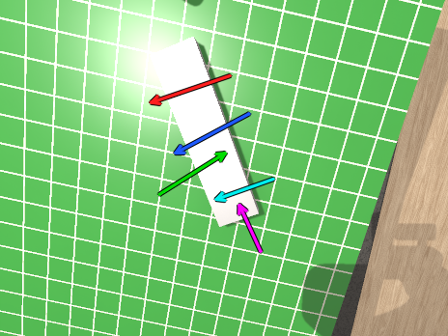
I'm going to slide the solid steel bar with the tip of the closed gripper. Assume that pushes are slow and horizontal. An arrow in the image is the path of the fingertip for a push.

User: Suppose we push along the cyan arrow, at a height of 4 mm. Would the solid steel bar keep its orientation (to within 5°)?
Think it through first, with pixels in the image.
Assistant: The push goes from (273, 179) to (216, 199).
In the image, it goes mostly left.
The center of mass is at (209, 139).
The push's line passes below the center of mass.
Pushing left, below the center of mass, turns it clockwise.
Answer: No.
